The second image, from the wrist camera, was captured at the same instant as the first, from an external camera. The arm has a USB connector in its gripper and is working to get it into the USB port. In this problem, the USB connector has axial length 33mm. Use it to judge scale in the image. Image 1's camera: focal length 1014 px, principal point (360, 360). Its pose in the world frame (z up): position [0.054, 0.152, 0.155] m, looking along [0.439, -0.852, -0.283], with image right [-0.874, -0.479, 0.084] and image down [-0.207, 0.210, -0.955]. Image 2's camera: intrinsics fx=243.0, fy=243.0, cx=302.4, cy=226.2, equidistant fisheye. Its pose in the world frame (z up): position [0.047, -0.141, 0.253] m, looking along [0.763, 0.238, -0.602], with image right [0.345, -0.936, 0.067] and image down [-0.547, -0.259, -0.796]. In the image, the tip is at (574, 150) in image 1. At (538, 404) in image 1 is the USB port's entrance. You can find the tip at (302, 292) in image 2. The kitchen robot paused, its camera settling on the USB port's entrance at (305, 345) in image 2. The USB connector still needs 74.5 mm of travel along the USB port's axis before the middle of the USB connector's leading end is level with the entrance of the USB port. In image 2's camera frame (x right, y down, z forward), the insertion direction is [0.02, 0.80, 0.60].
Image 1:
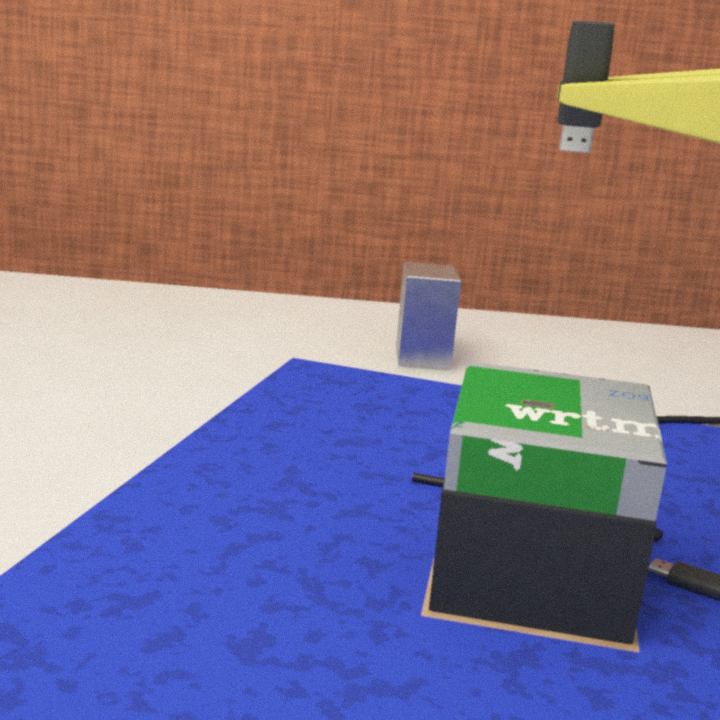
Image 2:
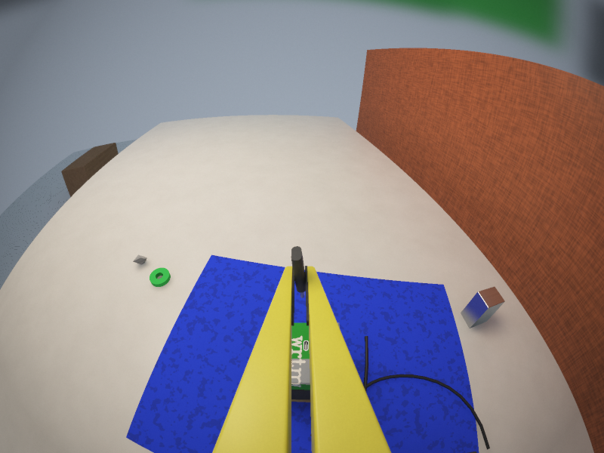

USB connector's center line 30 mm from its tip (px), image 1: (591, 34)
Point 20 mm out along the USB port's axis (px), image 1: (547, 340)
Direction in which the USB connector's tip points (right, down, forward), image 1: [-0.05, 0.90, 0.43]
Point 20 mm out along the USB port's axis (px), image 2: (305, 334)
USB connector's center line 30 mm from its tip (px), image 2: (296, 257)
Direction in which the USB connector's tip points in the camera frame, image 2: [0.09, 0.80, 0.59]
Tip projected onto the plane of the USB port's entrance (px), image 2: (304, 345)
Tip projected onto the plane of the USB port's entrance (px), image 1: (537, 406)

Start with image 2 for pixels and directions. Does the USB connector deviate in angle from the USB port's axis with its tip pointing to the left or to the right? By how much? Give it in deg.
Right, 5°

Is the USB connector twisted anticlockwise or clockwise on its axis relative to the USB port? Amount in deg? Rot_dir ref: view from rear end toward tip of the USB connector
Anticlockwise, 2°

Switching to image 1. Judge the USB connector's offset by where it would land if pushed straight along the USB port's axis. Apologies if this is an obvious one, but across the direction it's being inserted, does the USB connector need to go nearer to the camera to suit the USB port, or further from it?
further
